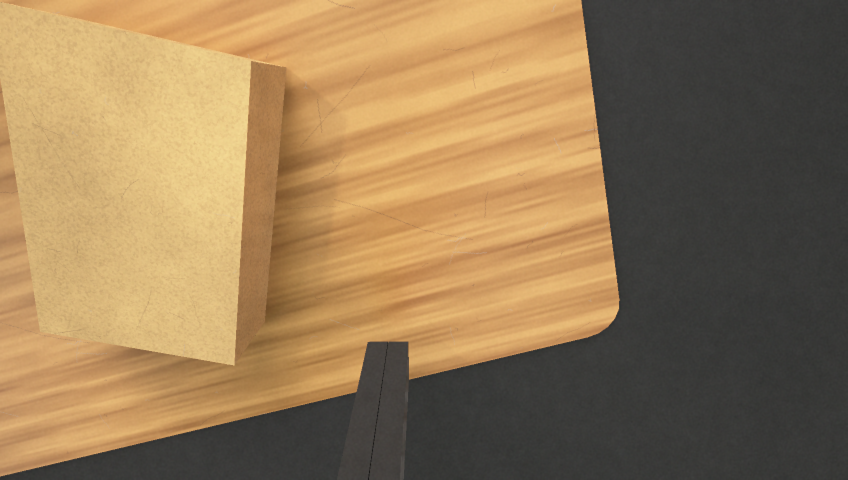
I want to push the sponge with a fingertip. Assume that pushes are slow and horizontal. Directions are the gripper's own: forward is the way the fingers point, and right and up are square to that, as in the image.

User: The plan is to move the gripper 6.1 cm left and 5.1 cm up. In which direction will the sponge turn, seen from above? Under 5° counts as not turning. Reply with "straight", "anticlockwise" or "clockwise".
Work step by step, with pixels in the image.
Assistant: The push goes from [388, 358] to [191, 227].
In the image, it goes mostly left.
The center of mass is at [161, 201]. Projected to the push's height, it's at [152, 205].
The push's line passes through the center of mass.
Pushing left, through the center of mass, slides it with almost no turn.
Answer: straight
